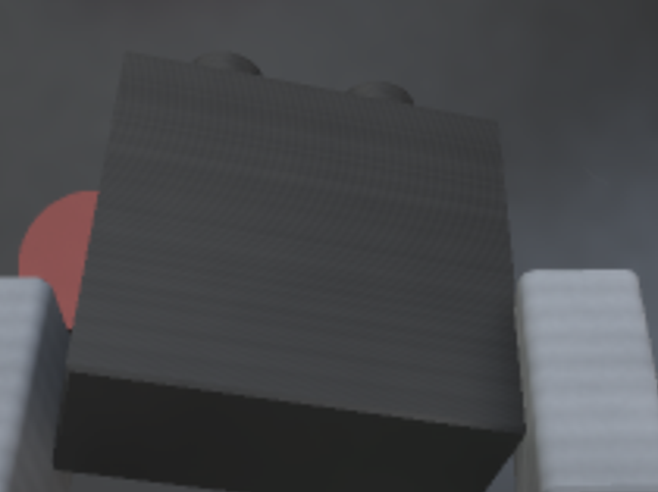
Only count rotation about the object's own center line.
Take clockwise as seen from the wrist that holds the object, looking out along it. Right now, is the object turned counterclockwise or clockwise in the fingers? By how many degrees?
clockwise, 16 deg

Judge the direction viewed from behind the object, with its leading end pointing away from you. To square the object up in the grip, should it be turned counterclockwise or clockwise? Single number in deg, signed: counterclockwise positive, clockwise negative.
16

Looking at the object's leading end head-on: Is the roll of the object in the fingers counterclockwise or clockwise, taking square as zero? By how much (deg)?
counterclockwise, 16 deg

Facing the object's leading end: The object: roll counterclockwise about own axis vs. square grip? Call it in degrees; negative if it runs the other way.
16
